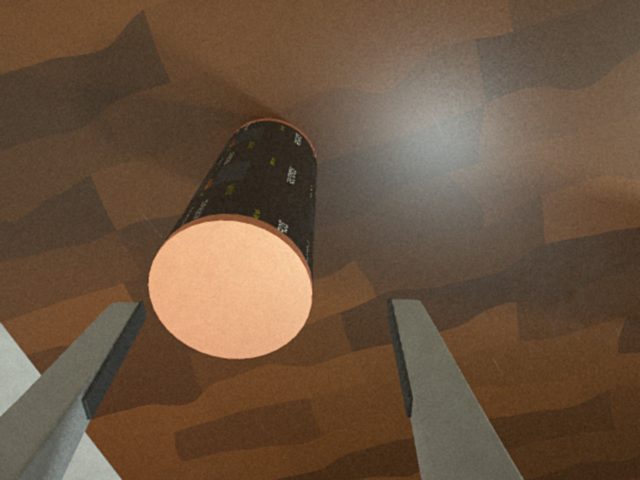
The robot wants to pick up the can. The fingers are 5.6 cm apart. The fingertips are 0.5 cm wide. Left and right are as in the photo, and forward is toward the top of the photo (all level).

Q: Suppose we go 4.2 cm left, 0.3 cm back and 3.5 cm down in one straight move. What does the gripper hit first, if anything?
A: Nothing
